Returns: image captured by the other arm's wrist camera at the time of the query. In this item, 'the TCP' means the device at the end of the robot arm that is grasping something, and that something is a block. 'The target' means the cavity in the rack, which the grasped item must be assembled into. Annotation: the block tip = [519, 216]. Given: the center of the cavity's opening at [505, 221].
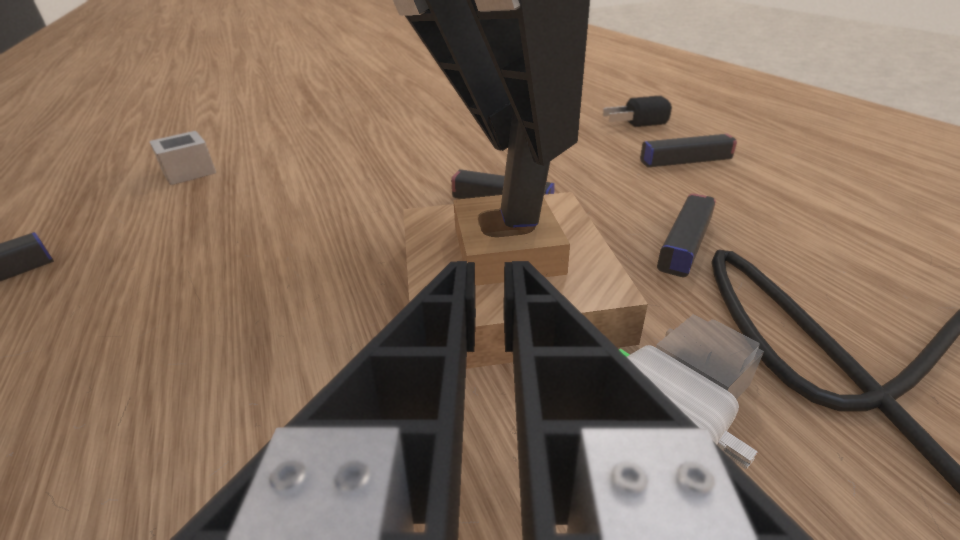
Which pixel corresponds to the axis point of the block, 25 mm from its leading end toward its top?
[527, 163]
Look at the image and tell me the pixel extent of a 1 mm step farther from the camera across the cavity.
1.2
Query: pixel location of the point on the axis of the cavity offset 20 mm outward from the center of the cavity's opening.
[505, 176]
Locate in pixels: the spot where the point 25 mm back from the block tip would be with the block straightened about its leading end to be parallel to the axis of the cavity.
[520, 159]
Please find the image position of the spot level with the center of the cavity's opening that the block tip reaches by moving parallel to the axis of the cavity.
[519, 219]
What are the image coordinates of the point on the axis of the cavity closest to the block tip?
[505, 218]
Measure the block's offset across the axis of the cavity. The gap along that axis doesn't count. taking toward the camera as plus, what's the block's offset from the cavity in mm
-1 mm
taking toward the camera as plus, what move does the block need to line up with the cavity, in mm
+1 mm
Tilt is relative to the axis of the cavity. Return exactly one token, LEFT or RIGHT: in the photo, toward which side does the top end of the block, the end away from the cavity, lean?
RIGHT
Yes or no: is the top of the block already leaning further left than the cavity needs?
no
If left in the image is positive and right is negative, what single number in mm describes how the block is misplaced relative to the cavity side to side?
-5 mm
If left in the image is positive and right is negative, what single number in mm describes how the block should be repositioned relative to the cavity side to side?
+5 mm
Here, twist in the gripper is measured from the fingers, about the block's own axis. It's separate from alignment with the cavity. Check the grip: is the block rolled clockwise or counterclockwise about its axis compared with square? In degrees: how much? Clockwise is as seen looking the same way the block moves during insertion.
Clockwise, 20.9°
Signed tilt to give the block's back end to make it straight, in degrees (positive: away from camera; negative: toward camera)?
+6.8°
